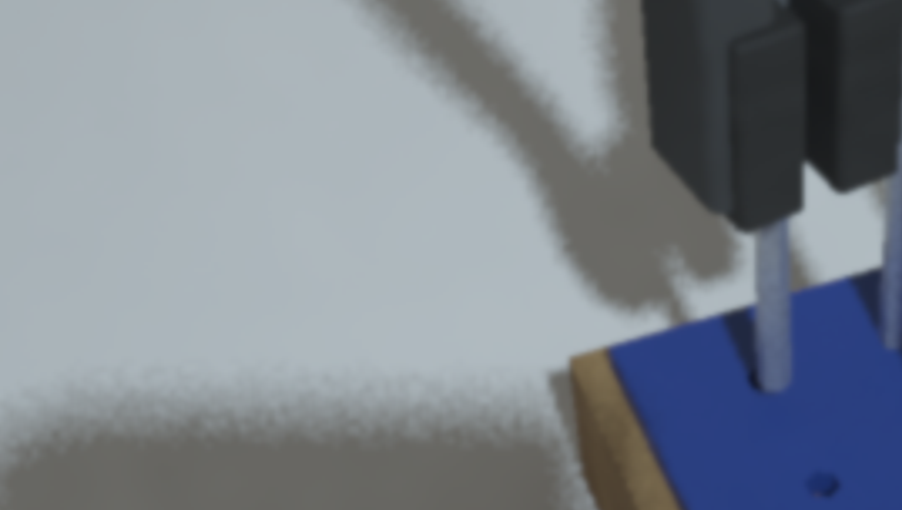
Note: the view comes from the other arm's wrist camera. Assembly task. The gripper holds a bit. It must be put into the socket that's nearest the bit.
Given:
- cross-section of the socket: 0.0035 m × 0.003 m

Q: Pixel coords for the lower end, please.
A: (774, 381)

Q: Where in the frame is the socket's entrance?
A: (763, 378)

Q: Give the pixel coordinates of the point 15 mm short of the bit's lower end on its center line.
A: (772, 270)

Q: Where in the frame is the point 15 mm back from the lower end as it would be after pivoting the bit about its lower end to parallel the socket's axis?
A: (772, 269)

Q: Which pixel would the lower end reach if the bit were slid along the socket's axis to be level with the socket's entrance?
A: (774, 400)

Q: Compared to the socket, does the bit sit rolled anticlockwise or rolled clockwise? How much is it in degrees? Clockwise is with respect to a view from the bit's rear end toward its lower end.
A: Hard to tell from this view: probably between 25° clockwise and 8° anticlockwise. I'd look again from closer, or from another side.

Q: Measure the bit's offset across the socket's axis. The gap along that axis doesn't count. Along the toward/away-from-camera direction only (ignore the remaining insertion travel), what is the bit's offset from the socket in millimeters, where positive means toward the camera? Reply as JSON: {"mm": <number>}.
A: {"mm": 3}

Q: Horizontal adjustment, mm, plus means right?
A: -1 mm

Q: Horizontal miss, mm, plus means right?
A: 1 mm

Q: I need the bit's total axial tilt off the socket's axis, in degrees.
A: 0°
